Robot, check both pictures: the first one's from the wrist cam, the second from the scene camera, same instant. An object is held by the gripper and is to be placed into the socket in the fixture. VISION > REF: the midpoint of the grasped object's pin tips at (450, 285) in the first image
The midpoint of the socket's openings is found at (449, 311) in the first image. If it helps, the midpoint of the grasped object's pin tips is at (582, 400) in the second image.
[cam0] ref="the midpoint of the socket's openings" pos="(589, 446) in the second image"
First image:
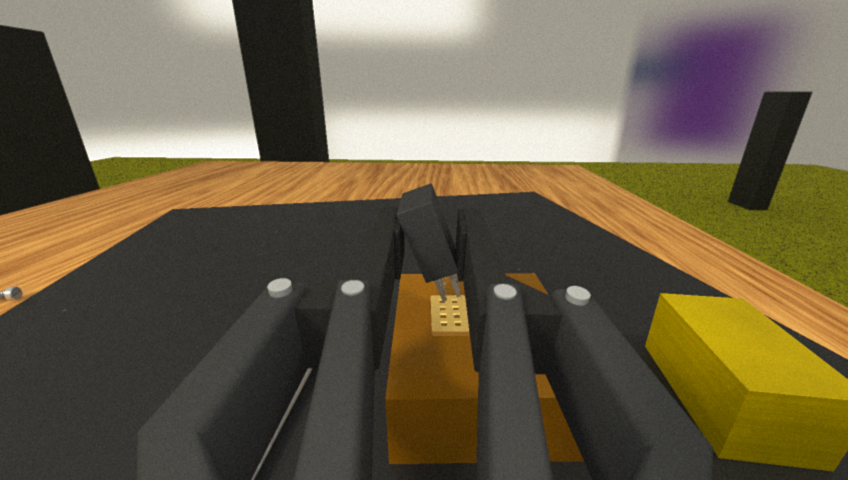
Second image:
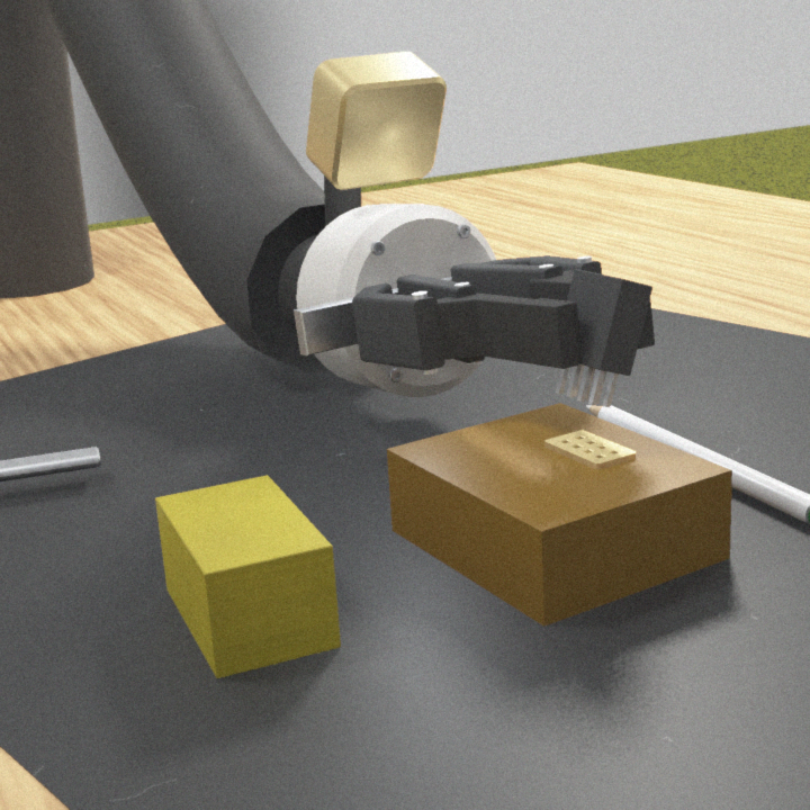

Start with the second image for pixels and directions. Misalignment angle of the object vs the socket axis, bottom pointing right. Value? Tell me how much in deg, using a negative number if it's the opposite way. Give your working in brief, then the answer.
Bottom at (582, 400)
30 mm back along its center line: (608, 295)
If it were straight, that would be at (580, 296)
The difference has a component of 28.1 px right
At about 3.66 px/mm, that's 28.1 / 3.66 = 7.7 mm
Its top leans asin(7.7 / 30) = 15° that way, so its bottom points left
Answer: -15

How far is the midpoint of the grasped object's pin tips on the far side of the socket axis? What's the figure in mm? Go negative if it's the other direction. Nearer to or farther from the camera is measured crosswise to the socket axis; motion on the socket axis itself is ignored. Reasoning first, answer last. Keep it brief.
The second image: bottom at (582, 400), socket at (589, 446)
The first image: bottom at (450, 285), socket at (449, 311)
Let g be the gap along the axis, d the offset away from the second image's camera, and s the offset to the right in the second image
s ≈ -1.8 mm
In the second image it looks 13.0 mm out along the axis: 0.94 g + 0.35 d = 13.0
In the first image it looks 9.2 mm out along the axis: 0.83 g - 0.46 d + 0.31 s = 9.2
Solving: g = 13.0 mm, d = 2.2 mm
Answer: +2.2

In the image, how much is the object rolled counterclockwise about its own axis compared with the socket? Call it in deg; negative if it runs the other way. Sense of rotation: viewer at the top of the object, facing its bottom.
-2

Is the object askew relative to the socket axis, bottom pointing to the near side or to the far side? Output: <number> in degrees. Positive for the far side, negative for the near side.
-14
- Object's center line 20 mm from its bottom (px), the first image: (431, 238)
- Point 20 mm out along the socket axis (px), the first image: (451, 264)
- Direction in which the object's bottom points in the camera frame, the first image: [0.34, 0.86, 0.38]
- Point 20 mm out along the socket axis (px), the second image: (588, 378)
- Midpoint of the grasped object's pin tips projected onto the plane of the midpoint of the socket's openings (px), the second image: (583, 443)
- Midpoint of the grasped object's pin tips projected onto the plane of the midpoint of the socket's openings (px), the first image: (449, 316)
